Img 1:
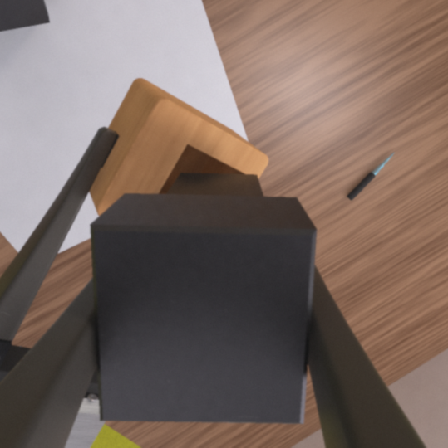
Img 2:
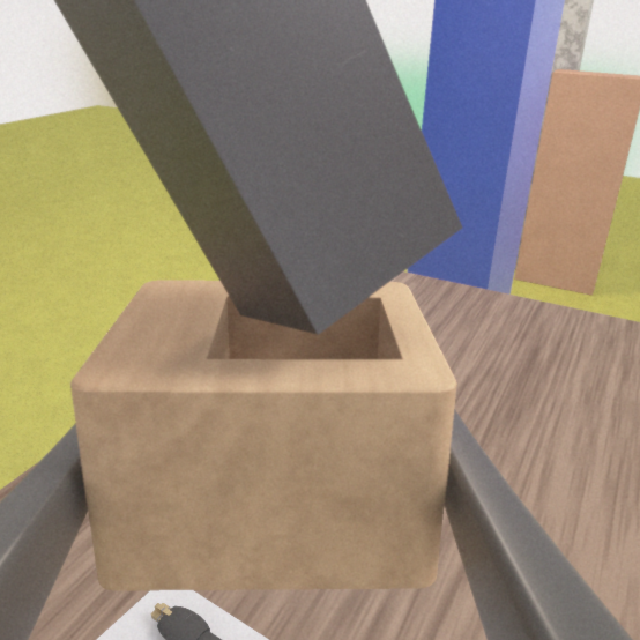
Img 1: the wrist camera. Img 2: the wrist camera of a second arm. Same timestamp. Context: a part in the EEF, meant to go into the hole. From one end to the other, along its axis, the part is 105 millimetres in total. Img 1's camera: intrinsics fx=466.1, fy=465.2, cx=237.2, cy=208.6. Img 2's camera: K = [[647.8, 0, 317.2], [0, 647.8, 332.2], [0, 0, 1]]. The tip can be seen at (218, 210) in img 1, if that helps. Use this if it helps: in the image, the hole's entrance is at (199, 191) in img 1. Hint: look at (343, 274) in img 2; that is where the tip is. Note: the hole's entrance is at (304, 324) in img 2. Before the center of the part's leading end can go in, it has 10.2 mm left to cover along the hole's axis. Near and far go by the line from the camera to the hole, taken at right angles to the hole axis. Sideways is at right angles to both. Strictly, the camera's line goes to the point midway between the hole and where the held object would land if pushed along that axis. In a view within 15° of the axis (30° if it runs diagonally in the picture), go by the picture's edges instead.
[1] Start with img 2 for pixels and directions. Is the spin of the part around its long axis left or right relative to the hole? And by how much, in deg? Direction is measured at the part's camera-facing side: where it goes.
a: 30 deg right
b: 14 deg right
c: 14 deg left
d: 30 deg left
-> a

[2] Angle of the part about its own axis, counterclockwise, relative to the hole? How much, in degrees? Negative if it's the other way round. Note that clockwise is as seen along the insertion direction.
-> 30

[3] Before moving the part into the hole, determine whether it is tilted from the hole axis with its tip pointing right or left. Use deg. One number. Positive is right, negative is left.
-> 28

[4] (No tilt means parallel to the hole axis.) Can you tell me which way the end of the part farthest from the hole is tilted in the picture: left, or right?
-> Left

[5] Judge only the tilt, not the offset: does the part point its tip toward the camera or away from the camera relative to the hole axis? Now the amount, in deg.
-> Away, 2 deg

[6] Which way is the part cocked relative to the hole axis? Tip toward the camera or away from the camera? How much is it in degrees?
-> Away, 2 deg

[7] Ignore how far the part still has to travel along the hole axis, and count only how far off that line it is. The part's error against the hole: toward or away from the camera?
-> Toward

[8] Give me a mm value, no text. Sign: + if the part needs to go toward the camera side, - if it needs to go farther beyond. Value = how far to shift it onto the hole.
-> -1.4

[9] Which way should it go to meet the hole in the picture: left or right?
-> Left

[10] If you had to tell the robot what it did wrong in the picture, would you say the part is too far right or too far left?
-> I'd say it's too far right.

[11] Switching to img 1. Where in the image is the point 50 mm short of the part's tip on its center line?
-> (213, 247)

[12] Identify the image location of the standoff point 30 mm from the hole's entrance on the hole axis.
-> (226, 223)

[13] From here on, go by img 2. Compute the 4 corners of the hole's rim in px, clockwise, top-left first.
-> (227, 296), (380, 297), (403, 359), (206, 359)

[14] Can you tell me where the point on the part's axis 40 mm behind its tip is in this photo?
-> (232, 59)

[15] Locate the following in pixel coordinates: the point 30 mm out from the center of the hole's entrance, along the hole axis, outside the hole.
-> (305, 160)

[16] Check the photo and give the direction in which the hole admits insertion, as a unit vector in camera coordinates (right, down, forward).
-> [-0.01, 0.93, 0.37]

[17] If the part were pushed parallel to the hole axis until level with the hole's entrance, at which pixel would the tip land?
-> (341, 327)

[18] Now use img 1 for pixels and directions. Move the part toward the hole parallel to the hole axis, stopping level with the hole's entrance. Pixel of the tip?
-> (209, 200)
